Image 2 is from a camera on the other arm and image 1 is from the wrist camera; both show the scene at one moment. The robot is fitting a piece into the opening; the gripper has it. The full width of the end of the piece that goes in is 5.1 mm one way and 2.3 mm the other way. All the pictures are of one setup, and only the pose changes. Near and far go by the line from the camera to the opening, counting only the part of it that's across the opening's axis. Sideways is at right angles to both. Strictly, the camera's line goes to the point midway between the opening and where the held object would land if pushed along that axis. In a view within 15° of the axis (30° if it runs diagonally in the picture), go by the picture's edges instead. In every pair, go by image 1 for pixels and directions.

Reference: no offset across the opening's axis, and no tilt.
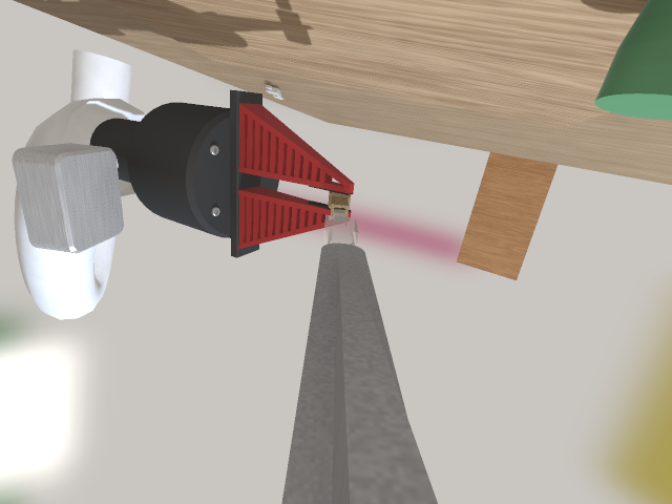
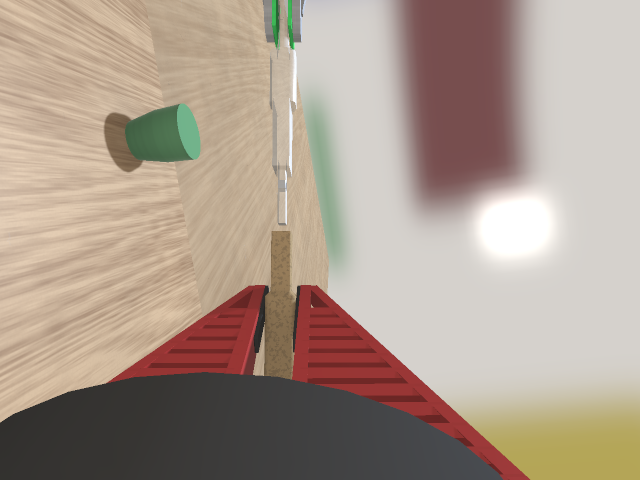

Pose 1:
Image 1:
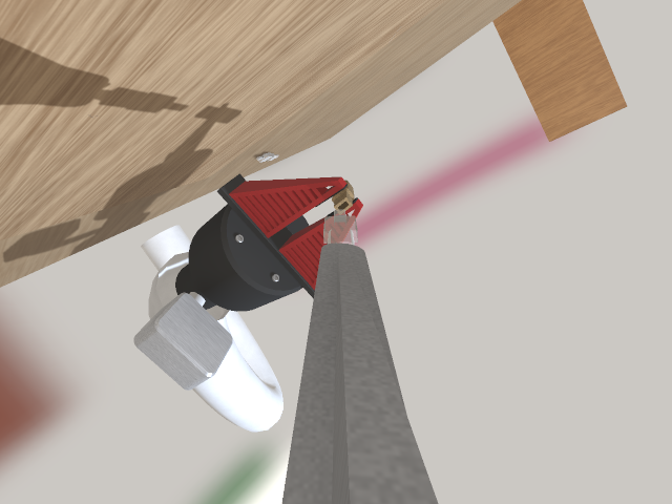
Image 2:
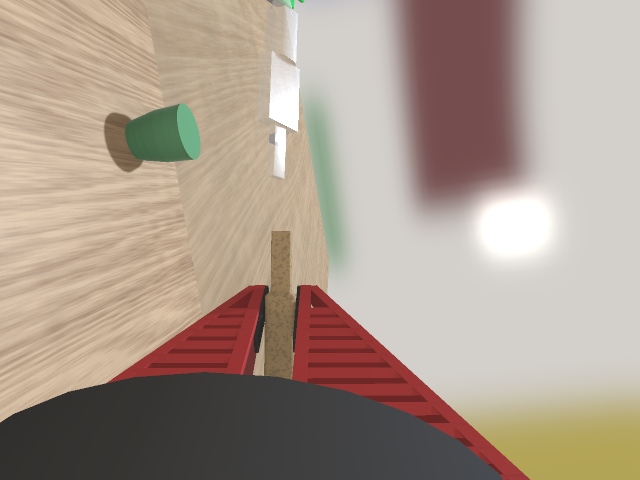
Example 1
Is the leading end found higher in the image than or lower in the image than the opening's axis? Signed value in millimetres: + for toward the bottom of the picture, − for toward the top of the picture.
-1.0
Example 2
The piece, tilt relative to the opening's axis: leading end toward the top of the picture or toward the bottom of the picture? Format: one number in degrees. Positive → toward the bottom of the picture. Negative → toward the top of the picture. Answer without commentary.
-1.1
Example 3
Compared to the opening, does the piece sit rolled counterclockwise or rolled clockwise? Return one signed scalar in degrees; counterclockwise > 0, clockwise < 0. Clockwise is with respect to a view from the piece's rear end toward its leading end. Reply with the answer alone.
-36.3
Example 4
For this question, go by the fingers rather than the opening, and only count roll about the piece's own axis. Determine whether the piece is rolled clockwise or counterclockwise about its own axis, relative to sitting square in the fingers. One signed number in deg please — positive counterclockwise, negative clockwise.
7.6
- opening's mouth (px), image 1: [343, 206]

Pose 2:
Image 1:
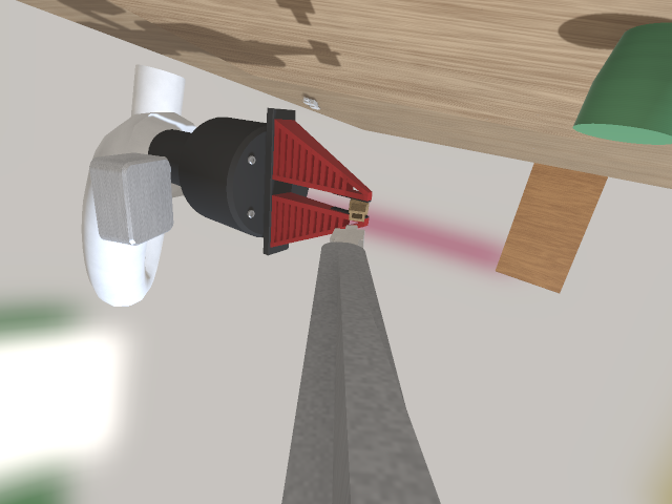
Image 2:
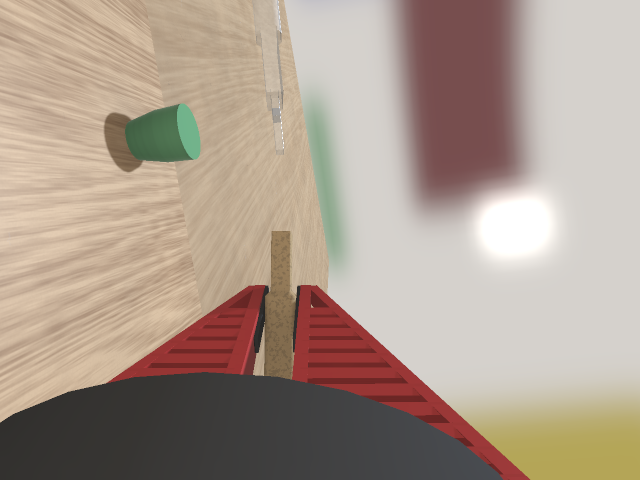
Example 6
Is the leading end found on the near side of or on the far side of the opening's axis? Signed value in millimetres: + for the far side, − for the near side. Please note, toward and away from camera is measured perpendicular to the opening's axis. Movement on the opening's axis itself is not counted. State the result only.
-0.5
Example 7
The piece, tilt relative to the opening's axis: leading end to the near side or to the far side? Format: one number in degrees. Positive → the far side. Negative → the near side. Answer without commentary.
5.8
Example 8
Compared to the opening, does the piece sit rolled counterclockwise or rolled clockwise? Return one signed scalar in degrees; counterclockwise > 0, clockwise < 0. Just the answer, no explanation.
5.4
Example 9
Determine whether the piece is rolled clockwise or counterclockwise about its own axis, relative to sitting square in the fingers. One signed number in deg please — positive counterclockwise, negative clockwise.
5.4
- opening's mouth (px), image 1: [357, 216]

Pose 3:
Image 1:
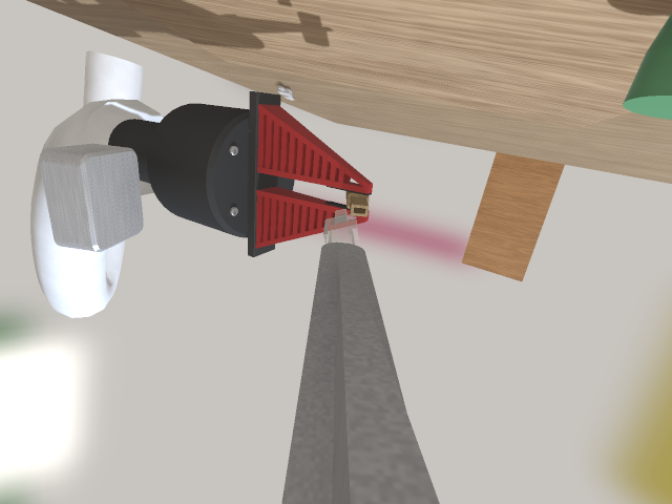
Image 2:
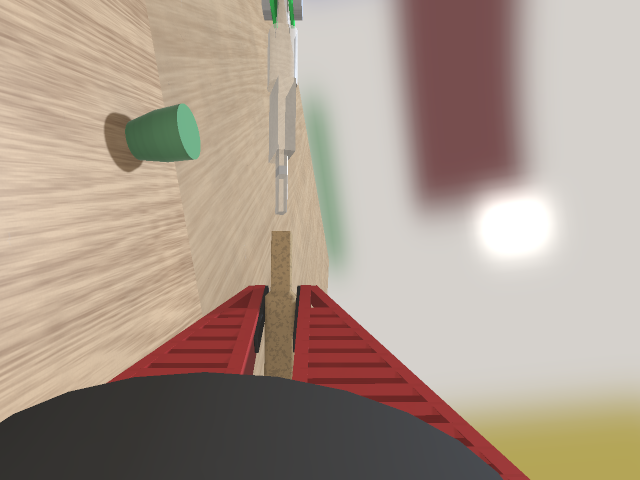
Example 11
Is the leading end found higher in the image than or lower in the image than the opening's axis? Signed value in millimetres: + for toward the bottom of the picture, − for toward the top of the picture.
-0.4
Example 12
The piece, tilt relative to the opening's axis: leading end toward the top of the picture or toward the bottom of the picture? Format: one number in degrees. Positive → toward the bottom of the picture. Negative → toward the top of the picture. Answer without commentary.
0.0
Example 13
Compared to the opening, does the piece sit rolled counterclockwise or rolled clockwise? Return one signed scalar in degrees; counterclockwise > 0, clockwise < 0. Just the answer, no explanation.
17.2
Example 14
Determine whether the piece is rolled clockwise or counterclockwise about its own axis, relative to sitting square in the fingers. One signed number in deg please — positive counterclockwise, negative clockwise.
17.2
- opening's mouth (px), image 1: [359, 210]

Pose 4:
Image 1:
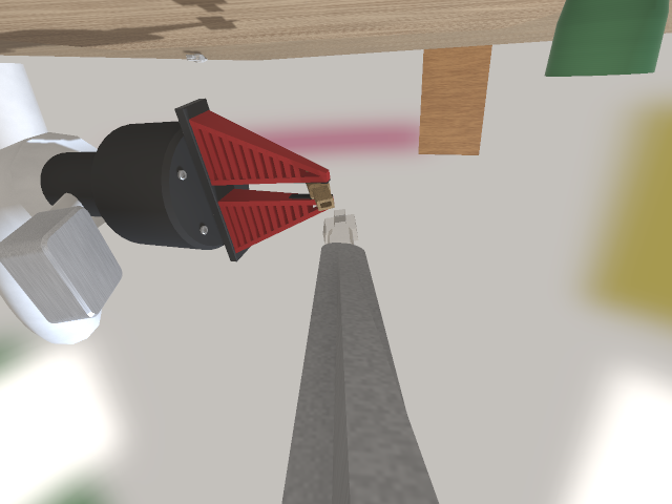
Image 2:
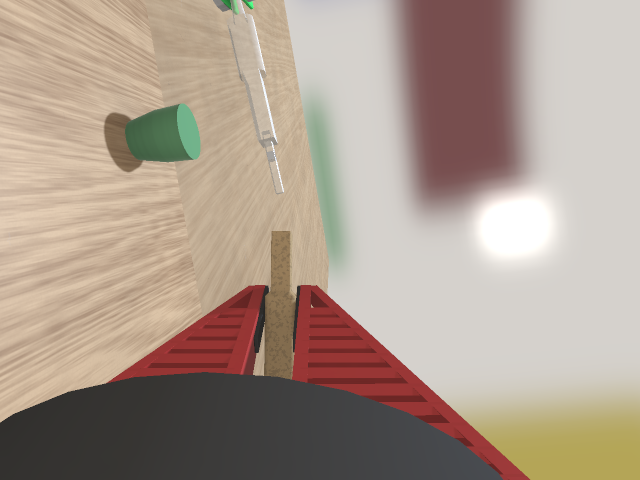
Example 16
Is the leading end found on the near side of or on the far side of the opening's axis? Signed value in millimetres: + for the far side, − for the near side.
0.0
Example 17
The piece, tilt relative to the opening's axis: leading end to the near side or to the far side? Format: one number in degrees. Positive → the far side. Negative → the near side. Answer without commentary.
14.6
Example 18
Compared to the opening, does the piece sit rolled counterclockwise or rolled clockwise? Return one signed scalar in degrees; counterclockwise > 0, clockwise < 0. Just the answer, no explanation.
-0.5
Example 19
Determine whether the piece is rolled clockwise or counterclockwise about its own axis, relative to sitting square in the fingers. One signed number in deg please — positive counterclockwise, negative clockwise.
14.4
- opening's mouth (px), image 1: [325, 204]

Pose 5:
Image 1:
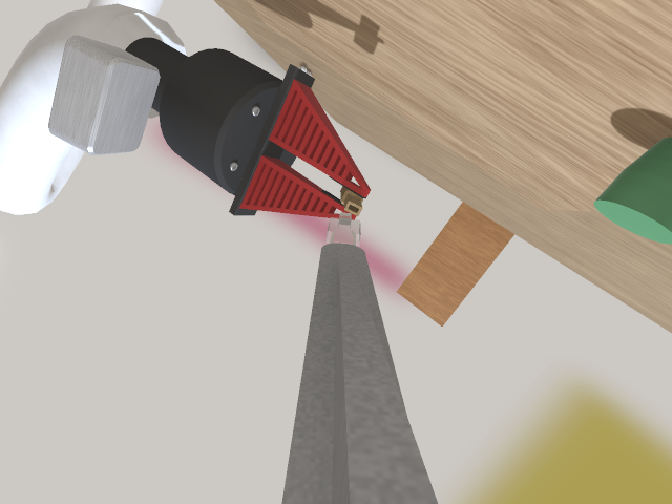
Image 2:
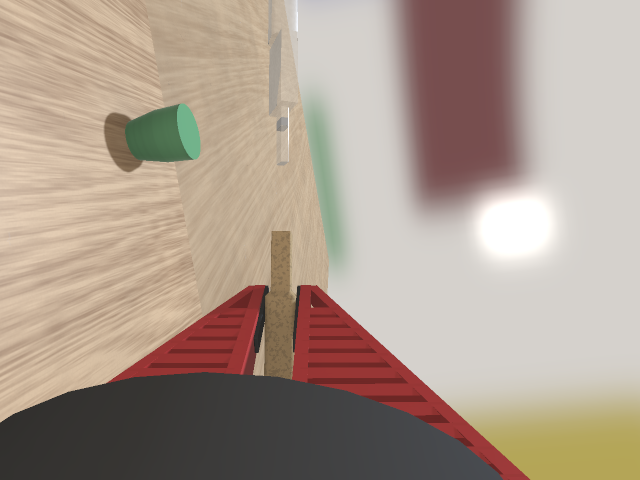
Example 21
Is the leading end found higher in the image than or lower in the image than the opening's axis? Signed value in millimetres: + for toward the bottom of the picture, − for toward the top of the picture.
-1.9
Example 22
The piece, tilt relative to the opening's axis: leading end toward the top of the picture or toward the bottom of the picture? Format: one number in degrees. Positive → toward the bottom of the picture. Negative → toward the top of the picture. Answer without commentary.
1.3
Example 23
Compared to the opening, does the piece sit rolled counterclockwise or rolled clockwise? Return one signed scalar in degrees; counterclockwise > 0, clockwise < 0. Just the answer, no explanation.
21.4
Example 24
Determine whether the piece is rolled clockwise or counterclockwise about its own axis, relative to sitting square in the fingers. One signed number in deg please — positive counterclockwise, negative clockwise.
0.0
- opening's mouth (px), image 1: [353, 208]
